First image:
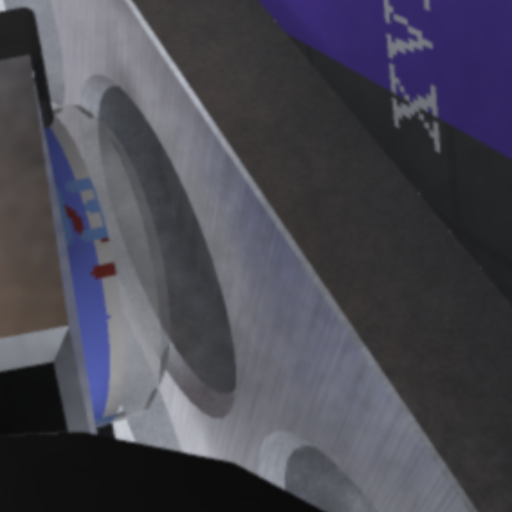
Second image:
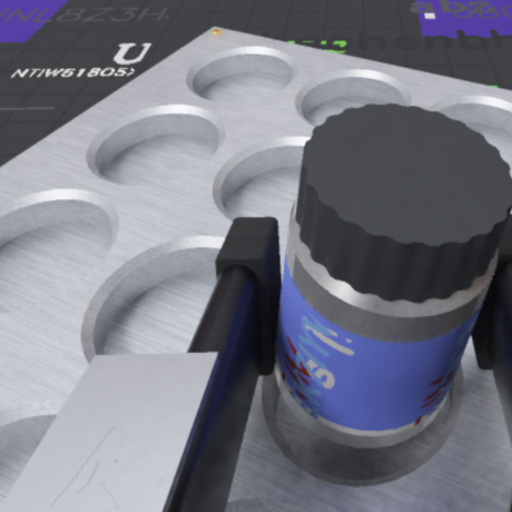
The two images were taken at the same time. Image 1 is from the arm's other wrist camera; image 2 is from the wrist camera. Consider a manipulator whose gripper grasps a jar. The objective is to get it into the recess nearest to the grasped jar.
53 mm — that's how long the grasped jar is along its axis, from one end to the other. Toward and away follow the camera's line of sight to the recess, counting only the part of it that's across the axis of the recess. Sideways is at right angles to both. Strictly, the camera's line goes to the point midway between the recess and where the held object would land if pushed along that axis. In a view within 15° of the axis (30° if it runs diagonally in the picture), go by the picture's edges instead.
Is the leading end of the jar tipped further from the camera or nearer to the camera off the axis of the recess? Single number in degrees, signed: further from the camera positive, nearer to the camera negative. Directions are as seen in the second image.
0

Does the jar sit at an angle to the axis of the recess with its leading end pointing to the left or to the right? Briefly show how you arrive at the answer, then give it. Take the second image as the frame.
Leading end at [363, 360]
50 mm back along its center line: [407, 176]
If it were straight, that would be at [359, 175]
The difference has a component of 48.6 px to the right
At about 6.17 px/mm, that's 48.6 / 6.17 = 7.9 mm
Its rear end leans asin(7.9 / 50) = 9° that way, so its leading end points to the left
Answer: left

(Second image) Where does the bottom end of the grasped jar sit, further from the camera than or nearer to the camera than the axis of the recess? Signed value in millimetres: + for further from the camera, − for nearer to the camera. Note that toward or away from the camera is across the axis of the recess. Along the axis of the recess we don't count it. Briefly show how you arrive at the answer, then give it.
The second image: leading end at [363, 360], recess at [363, 375]
The first image: leading end at [111, 249], recess at [146, 238]
Let g be the gap along the axis, d the offset away from the second image's camera, and s the offset to the right in the second image
s ≈ 0.0 mm
In the second image it looks 2.7 mm out along the axis: 0.52 g + 0.85 d = 2.7
In the first image it looks 4.5 mm out along the axis: 0.96 g + 0.22 d - 0.16 s = 4.5
Solving: g = 4.6 mm, d = 0.4 mm
Answer: 0.4
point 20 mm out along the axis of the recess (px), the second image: [362, 314]
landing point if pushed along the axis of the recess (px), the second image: [363, 373]
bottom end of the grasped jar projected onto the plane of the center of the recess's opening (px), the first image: [145, 237]
